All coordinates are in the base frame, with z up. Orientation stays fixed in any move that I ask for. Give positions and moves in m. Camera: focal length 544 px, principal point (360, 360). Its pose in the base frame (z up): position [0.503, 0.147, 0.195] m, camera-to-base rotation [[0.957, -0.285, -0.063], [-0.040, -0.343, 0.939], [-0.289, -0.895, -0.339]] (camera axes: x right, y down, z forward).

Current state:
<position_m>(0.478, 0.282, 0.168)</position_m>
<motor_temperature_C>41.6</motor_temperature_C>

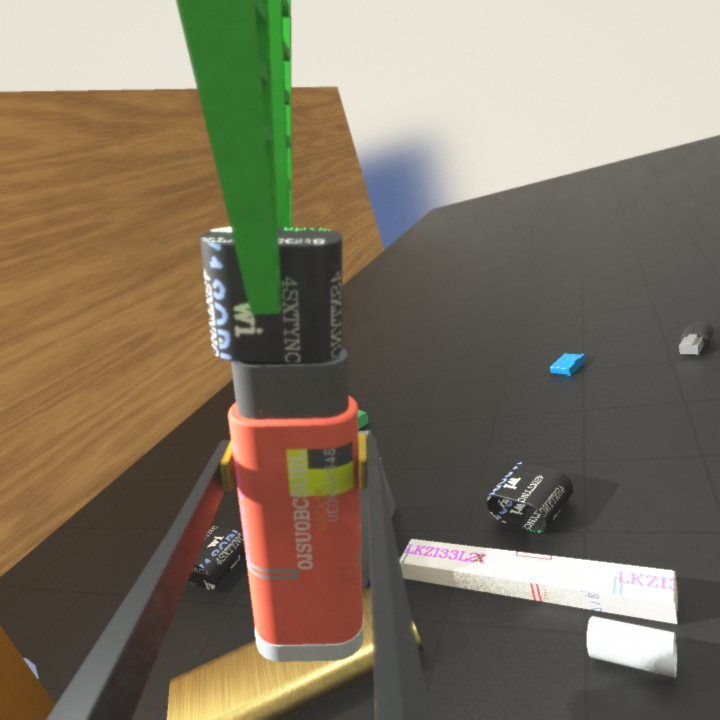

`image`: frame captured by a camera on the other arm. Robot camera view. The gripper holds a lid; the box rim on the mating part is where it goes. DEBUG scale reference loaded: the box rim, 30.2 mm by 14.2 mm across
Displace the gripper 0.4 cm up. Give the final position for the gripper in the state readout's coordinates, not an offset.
(0.478, 0.282, 0.172)
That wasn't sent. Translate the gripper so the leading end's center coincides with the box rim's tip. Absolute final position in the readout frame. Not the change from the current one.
(0.481, 0.279, 0.166)
